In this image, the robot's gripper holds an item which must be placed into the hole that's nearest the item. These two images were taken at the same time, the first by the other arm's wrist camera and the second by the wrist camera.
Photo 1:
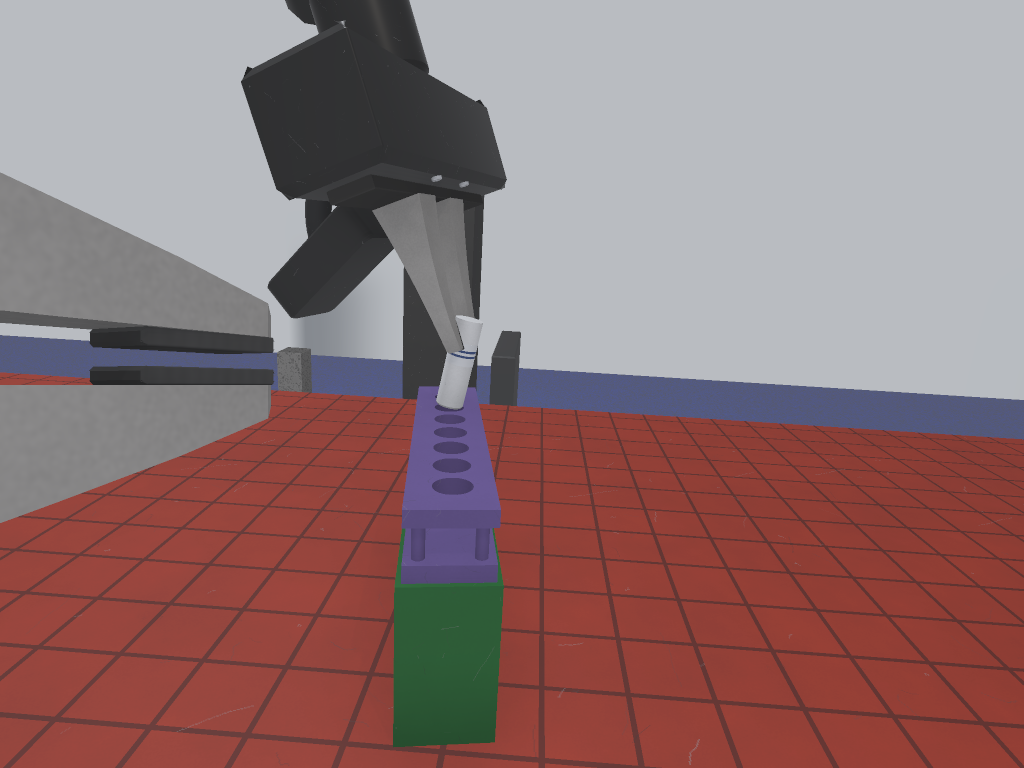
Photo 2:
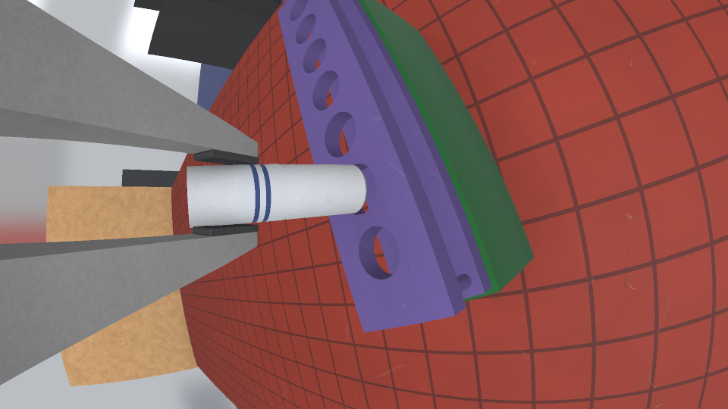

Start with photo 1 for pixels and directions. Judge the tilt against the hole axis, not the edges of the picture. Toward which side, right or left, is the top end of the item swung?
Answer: right
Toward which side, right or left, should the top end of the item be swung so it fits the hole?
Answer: left
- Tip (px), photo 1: (449, 404)
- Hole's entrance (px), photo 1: (449, 407)
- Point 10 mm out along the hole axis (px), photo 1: (449, 389)
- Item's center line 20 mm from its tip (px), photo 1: (457, 369)
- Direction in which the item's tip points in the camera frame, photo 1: [-0.25, 0.94, 0.24]
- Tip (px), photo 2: (354, 188)
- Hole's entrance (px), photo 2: (357, 189)
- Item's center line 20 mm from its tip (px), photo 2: (292, 191)
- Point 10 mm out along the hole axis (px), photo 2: (332, 187)
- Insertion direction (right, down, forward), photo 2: [0.69, 0.00, 0.72]
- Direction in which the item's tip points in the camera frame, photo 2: [0.81, -0.06, 0.58]
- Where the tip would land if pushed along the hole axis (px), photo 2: (357, 189)
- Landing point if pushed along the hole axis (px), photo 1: (449, 407)
